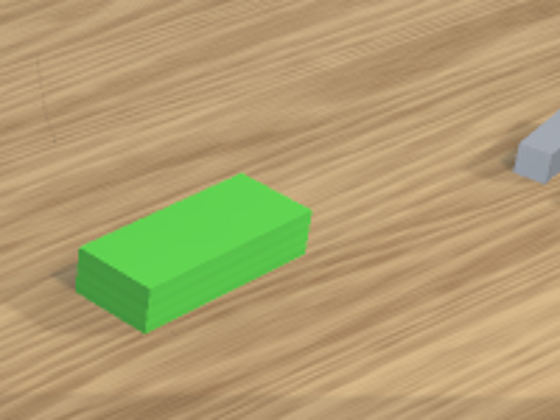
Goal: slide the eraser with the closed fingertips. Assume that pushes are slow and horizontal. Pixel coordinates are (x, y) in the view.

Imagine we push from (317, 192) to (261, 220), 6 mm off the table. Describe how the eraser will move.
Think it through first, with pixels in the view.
In the view, it goes mostly left.
The center of mass is at (194, 250).
The push's line passes through the center of mass.
Pushing left, through the center of mass, slides it with almost no turn.
Answer: It slides along with almost no turn.
